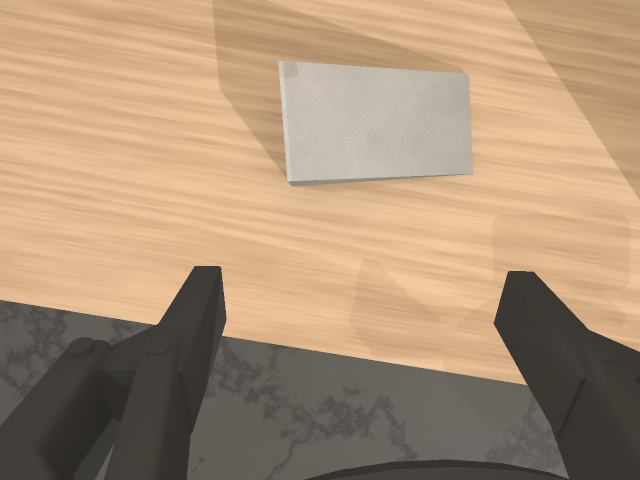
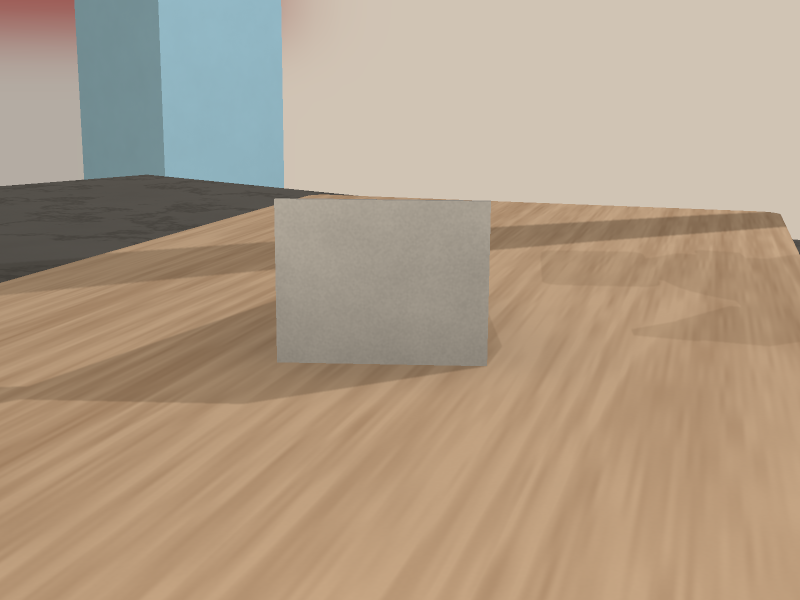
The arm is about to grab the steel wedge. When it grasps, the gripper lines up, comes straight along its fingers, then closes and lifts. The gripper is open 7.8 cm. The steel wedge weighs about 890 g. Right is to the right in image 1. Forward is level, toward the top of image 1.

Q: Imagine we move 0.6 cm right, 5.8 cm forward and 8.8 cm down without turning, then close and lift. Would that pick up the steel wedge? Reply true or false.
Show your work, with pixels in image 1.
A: Open fingertips: (273, 139) and (436, 142)
Their height above the table: 2.6 cm
Way in: clear.
The fingers overlap it by 2.1 cm from their tips.
They meet a corner or a slope.
That's too steep for friction to hold.
Answer: false
